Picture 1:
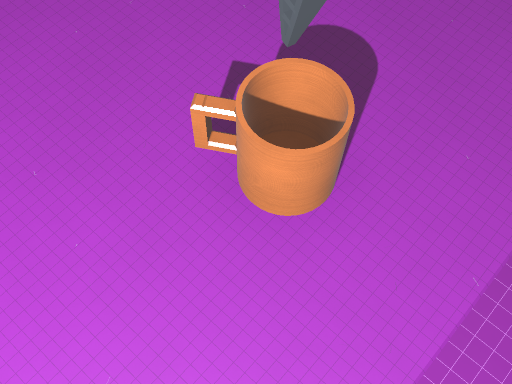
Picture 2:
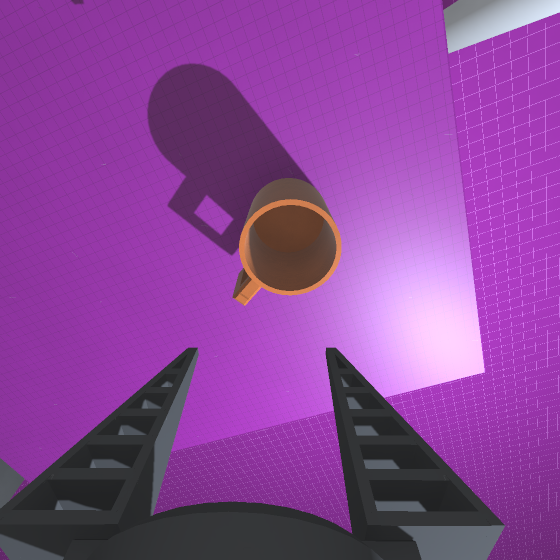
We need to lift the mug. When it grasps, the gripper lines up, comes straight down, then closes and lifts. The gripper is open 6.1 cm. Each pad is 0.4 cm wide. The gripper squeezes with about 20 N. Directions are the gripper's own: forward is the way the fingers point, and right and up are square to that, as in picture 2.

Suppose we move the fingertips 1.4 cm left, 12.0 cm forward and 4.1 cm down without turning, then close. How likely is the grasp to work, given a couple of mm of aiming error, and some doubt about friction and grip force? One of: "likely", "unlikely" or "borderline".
unlikely

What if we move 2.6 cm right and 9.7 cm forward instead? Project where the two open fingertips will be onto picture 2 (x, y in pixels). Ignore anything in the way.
(263, 267) and (345, 266)

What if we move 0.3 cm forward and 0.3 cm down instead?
(200, 351) and (324, 351)

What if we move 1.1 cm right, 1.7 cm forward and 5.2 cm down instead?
(233, 401) and (336, 401)

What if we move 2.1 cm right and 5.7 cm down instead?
(247, 432) and (357, 432)

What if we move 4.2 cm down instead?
(207, 412) and (321, 412)

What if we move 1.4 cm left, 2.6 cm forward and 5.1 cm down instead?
(195, 389) and (293, 389)

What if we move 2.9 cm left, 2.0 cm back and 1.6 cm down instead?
(126, 409) and (262, 409)

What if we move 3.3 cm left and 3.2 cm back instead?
(96, 404) and (252, 404)
